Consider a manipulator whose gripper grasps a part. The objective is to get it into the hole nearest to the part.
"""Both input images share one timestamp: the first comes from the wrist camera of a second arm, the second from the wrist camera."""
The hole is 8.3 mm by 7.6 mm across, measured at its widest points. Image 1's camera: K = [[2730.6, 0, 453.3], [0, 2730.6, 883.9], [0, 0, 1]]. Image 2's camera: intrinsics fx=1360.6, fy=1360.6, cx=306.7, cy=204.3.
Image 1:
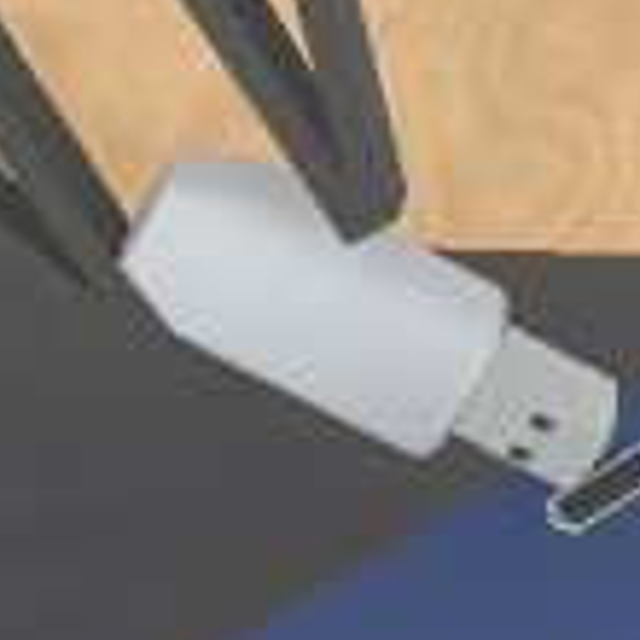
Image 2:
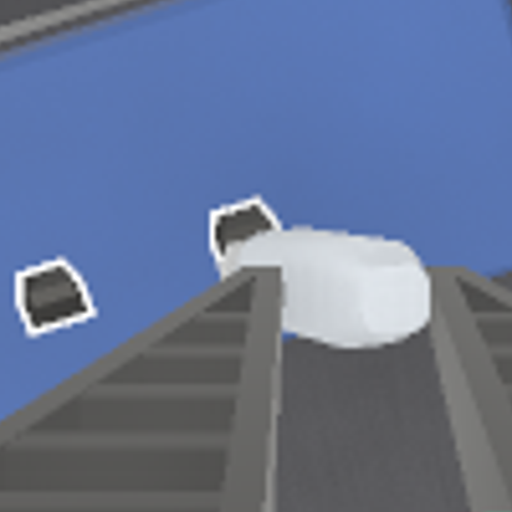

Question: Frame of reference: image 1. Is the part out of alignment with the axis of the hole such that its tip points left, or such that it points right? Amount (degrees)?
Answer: right, 29°
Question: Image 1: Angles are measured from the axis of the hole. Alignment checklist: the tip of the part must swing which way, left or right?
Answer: left
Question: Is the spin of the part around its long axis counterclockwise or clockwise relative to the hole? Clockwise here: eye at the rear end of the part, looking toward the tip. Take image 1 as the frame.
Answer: clockwise
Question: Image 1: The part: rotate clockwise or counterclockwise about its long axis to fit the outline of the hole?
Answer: counterclockwise
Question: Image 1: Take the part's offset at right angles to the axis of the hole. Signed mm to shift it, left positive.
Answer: 1 mm
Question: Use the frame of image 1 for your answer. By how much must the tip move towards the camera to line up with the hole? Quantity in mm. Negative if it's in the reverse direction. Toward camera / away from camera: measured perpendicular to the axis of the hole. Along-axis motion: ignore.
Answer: 4
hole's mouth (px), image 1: [604, 490]
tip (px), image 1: [592, 443]
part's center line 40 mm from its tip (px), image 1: [152, 212]
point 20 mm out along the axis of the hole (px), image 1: [476, 285]
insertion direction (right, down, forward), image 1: [0.52, 0.74, 0.43]
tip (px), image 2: [246, 267]
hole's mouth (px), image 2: [245, 235]
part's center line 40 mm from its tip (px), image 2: [394, 299]
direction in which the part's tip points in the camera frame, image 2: [-0.45, -0.05, 0.89]
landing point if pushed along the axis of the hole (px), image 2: [247, 261]
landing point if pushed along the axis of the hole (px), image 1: [608, 469]
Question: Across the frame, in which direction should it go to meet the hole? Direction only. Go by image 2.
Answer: left
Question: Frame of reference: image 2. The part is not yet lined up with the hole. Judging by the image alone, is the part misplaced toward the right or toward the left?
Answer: Toward the right
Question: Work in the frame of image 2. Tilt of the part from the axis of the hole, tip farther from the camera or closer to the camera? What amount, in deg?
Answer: farther, 15°
